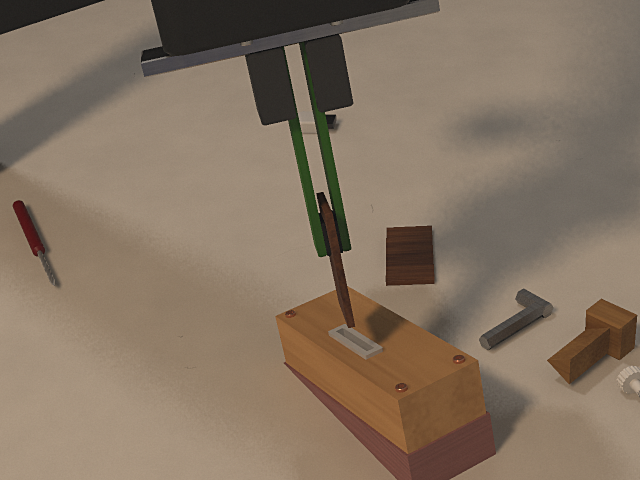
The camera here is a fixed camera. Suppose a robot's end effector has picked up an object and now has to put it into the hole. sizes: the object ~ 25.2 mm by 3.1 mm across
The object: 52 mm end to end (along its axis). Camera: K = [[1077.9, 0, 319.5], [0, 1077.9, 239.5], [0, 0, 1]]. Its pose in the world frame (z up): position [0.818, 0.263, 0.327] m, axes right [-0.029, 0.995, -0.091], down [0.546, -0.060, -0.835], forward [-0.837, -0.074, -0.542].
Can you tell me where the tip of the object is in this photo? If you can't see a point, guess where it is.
x=346, y=314

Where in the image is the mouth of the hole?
x=354, y=339

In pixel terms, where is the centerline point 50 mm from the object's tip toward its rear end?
x=324, y=206

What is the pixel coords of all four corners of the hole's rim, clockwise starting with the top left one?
x=335, y=331, x=343, y=327, x=374, y=347, x=366, y=351

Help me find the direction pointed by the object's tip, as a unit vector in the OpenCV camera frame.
[0.19, 0.90, 0.39]

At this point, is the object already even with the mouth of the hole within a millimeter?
no

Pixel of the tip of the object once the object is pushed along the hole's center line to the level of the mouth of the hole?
x=353, y=344

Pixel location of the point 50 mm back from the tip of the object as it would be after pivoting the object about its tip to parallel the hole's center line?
x=324, y=206

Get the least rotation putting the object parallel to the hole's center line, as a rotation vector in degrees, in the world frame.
[0, 0, 0]

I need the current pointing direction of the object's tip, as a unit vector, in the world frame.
[0.16, 0.10, -0.98]

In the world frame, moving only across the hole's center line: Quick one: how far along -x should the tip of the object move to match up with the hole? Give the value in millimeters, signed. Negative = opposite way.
4.4

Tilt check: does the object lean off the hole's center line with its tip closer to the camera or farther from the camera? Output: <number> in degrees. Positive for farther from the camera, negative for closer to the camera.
0

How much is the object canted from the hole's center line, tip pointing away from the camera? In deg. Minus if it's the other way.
0

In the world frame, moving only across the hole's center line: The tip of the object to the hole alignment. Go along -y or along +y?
+y

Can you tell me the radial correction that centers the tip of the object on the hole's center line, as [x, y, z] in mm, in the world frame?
[-4.4, 0.7, -0.6]

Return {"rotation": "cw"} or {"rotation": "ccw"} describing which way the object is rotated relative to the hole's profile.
{"rotation": "cw"}

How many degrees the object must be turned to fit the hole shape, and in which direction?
22° counterclockwise

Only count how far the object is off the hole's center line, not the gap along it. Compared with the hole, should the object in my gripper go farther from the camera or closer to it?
It should go farther from the camera.
